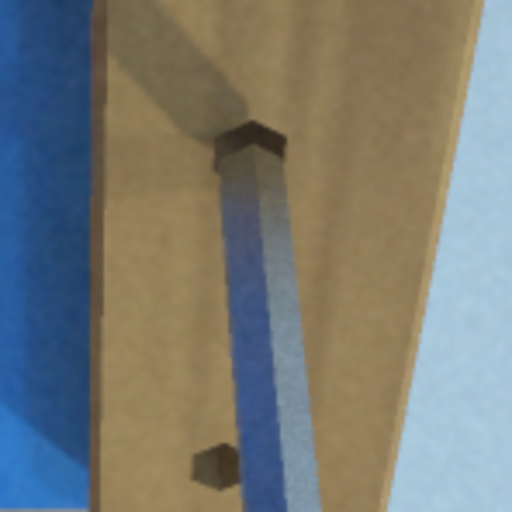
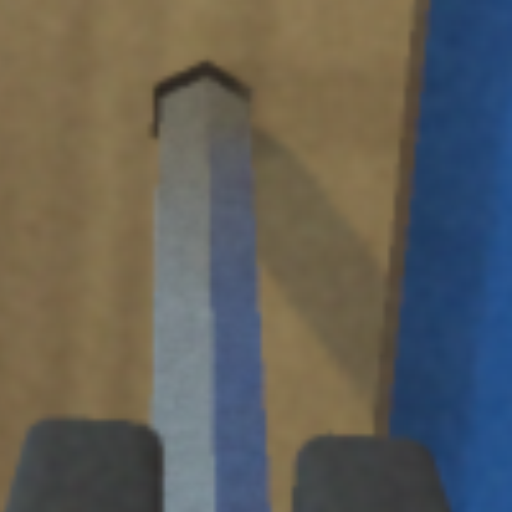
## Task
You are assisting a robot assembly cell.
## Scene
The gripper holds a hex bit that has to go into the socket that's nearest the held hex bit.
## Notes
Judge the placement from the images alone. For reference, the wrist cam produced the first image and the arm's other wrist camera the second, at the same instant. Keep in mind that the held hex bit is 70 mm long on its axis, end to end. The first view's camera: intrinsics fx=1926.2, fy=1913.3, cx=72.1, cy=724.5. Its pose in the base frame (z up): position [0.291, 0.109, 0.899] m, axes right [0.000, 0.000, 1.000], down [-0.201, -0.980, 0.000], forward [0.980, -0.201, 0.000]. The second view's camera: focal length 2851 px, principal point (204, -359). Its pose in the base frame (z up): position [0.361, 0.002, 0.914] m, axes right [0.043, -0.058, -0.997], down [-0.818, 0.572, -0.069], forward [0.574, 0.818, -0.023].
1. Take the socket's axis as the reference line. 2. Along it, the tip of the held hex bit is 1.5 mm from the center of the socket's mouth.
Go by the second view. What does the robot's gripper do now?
It's lined up and straight, so slide it straight in.
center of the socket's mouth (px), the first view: (249, 154)
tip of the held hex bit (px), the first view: (250, 171)
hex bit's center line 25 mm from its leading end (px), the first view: (276, 454)
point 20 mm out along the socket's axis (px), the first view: (268, 371)
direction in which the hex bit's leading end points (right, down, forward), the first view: [0.00, -0.80, 0.60]
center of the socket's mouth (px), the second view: (202, 113)
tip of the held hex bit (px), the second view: (203, 121)
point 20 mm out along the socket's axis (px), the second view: (205, 315)
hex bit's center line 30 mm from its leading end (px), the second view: (208, 463)
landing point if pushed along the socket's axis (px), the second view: (203, 108)
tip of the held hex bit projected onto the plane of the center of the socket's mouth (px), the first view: (249, 157)
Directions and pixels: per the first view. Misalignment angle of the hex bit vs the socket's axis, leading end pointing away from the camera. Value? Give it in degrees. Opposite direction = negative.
0
